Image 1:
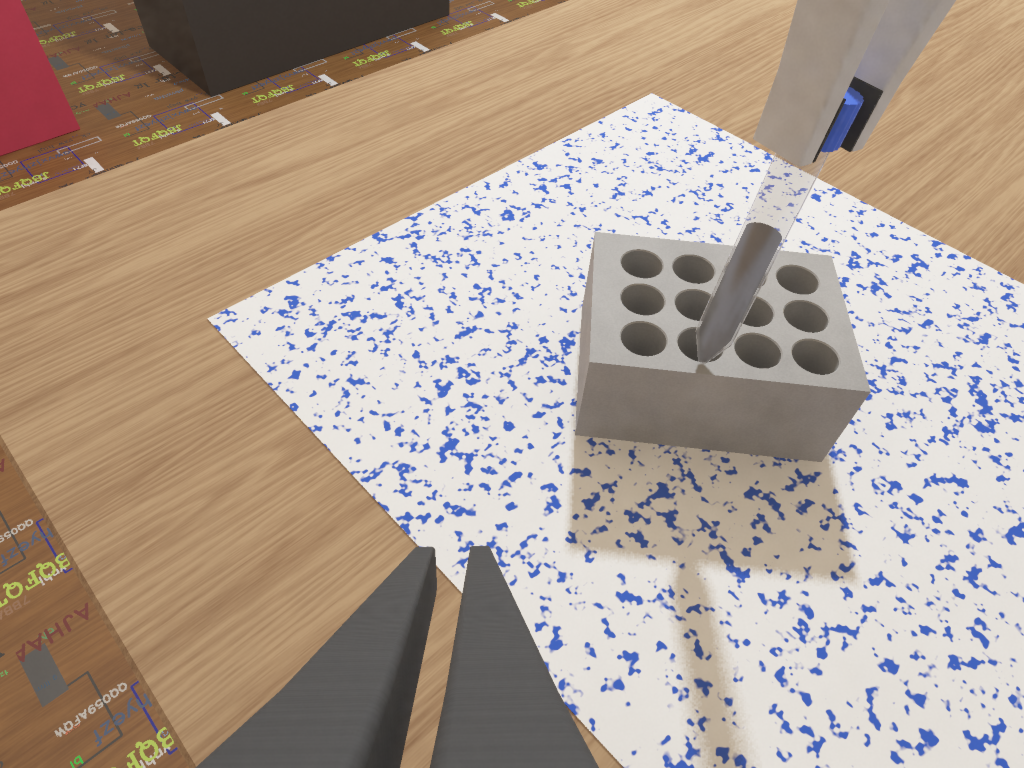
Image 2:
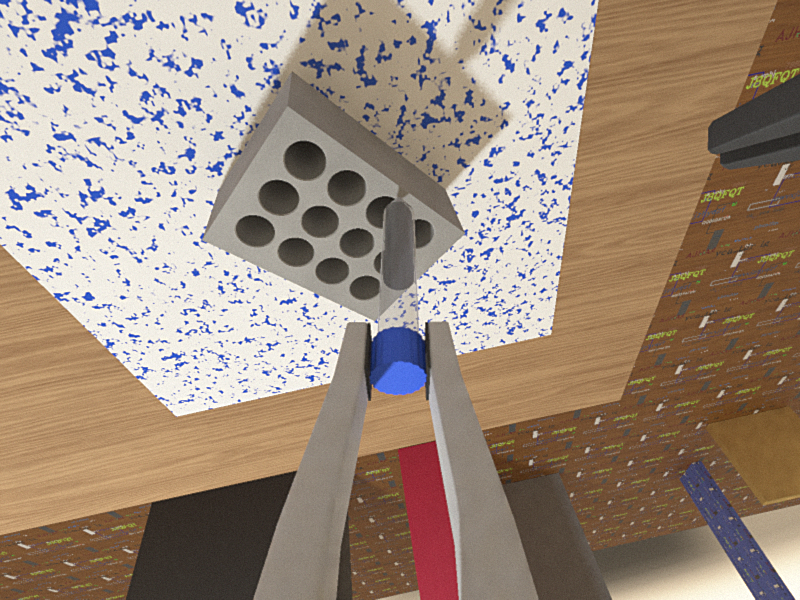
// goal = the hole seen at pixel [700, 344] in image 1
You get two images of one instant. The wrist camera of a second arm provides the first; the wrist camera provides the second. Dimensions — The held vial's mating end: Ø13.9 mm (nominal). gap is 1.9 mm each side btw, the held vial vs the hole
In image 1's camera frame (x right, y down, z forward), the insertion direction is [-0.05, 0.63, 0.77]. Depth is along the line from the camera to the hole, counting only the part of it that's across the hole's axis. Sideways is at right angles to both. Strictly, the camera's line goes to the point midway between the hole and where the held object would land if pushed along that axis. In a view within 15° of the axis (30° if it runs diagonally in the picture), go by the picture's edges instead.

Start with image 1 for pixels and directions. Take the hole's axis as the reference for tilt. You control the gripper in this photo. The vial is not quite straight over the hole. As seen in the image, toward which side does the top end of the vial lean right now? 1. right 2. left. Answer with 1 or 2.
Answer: 1
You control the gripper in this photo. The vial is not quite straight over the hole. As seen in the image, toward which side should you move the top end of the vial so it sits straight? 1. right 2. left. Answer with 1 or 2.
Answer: 2
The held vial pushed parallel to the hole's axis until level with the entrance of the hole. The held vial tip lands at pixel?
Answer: (701,363)
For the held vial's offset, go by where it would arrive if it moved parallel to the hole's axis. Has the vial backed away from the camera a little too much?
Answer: No
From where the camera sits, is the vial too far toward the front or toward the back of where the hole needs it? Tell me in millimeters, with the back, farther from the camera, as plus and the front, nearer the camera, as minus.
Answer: -9.7 mm
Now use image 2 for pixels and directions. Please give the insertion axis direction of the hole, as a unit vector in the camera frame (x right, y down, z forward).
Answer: [-0.16, -0.68, 0.72]
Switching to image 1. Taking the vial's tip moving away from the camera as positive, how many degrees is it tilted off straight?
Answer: -8°
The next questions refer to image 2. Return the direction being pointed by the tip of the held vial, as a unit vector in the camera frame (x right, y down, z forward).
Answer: [-0.01, -0.70, 0.72]
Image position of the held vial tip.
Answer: (399,200)
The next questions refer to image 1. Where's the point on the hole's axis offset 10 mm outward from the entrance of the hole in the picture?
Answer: (707,326)
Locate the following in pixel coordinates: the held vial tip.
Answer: (702,360)
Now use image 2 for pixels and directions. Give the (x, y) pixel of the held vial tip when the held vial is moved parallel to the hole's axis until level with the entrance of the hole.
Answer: (398,198)
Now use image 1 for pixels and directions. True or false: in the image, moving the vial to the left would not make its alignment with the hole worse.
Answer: True
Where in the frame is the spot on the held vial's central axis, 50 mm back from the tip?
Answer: (755,249)
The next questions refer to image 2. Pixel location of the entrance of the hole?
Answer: (384,212)
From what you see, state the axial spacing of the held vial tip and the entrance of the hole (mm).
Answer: 1.8 mm
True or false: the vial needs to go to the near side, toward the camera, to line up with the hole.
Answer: False
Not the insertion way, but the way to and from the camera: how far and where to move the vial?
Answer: 5.8 mm farther from the camera
